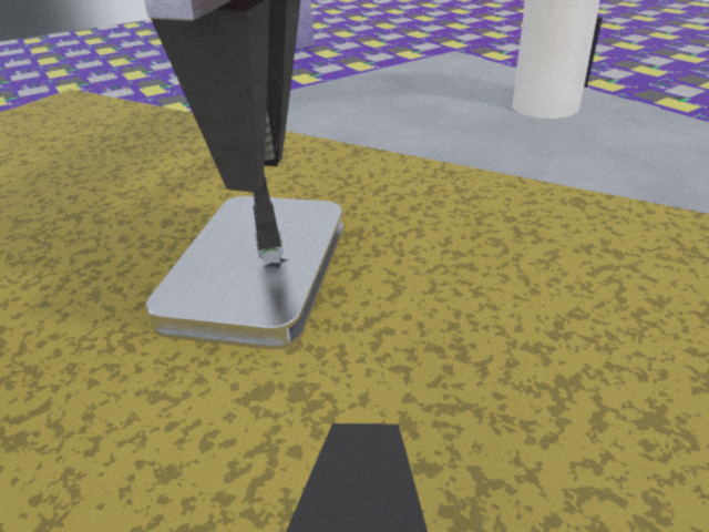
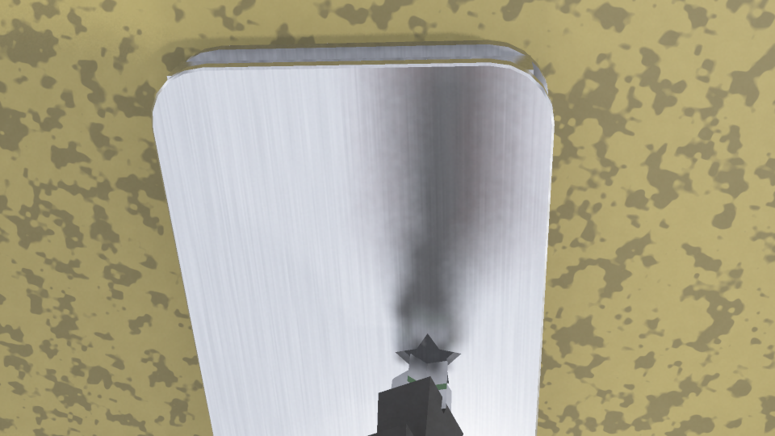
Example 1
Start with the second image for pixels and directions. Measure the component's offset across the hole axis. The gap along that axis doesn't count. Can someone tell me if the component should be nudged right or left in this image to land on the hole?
It should be nudged right.

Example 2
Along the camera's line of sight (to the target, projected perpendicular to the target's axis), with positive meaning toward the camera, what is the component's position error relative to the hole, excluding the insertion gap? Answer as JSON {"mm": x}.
{"mm": -2}

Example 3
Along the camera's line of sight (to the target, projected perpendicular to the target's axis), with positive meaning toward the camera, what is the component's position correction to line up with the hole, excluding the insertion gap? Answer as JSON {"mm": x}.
{"mm": 2}

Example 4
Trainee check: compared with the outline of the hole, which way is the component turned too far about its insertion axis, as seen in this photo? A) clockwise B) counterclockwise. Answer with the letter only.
B
